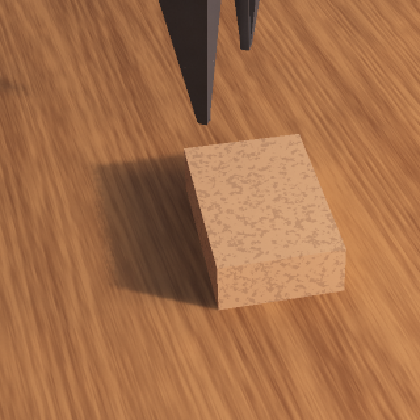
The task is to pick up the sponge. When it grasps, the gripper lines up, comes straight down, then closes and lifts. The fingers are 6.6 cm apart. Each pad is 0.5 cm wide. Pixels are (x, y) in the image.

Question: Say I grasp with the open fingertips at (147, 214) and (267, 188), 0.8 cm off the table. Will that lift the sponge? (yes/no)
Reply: no
